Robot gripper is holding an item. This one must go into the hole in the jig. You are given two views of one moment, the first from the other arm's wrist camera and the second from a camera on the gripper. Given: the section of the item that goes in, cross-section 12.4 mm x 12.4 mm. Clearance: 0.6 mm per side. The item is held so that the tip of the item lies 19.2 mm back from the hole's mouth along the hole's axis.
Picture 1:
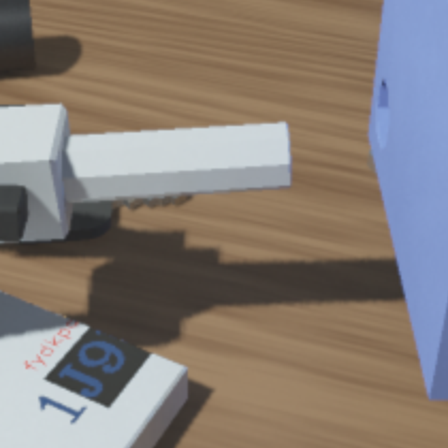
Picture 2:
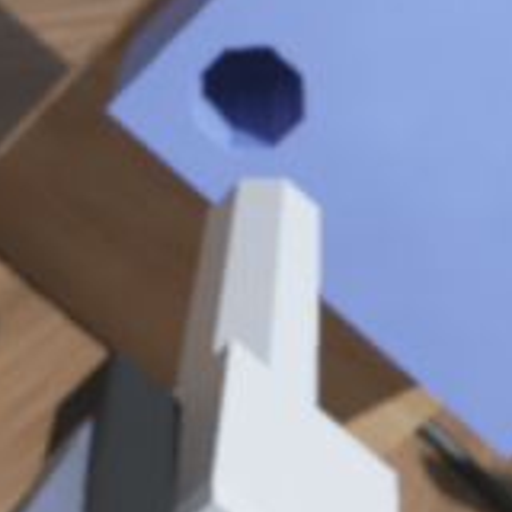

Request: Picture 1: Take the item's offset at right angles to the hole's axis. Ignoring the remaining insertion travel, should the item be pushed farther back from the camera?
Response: Yes.
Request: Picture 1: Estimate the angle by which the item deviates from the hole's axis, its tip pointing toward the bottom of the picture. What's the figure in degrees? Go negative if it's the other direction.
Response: -4
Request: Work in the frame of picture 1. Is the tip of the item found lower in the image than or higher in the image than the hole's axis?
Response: lower
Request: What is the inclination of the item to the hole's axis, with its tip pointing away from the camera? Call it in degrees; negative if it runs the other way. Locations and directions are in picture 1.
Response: -2
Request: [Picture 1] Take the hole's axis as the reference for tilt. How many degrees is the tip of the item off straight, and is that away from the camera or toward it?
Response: 2°, toward the camera
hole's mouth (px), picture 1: (382, 114)
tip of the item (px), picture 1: (289, 155)
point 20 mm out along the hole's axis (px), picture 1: (284, 113)
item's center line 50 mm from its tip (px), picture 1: (33, 172)
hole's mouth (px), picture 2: (249, 98)
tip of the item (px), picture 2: (264, 226)
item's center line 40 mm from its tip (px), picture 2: (241, 440)
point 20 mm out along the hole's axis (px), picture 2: (245, 156)
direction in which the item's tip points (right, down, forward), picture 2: [0.08, -0.34, 0.94]
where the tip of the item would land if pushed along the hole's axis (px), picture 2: (265, 164)
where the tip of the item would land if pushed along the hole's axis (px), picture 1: (385, 156)
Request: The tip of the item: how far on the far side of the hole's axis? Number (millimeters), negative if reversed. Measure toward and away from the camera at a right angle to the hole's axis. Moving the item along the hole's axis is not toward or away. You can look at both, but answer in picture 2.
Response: +8.8
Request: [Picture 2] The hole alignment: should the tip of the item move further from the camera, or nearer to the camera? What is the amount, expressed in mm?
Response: nearer, 8.8 mm
